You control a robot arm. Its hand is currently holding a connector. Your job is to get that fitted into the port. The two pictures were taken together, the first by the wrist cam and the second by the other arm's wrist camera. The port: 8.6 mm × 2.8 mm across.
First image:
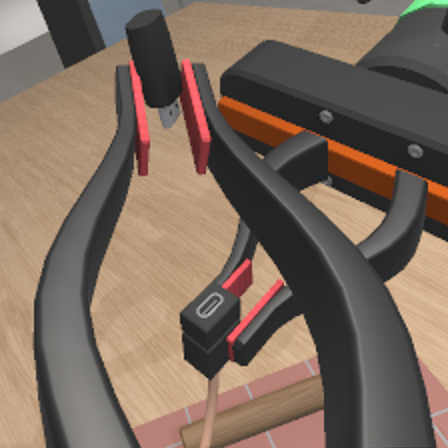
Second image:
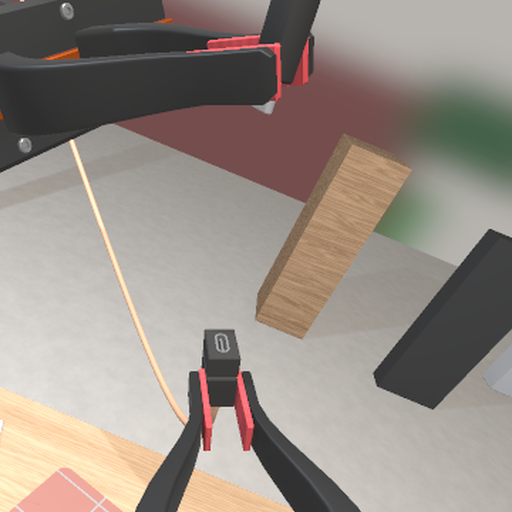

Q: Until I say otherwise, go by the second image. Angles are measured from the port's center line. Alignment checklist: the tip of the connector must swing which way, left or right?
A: right
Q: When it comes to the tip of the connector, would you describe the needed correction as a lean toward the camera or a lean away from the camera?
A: Away
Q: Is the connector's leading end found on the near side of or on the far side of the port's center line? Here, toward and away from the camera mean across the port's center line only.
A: Far side
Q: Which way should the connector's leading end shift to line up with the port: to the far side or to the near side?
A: Near side
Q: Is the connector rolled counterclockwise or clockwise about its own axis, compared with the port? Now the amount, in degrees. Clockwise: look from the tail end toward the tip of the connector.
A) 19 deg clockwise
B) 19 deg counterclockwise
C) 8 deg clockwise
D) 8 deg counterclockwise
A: B
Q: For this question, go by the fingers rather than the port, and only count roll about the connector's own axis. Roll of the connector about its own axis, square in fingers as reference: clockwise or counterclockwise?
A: Clockwise
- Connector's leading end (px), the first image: (172, 120)
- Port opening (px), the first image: (209, 305)
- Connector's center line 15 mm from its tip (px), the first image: (157, 67)
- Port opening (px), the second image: (222, 342)
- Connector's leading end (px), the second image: (260, 109)
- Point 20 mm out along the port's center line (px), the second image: (227, 291)
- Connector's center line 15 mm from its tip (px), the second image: (282, 39)
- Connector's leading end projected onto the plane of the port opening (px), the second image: (231, 334)
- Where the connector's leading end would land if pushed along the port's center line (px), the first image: (189, 307)
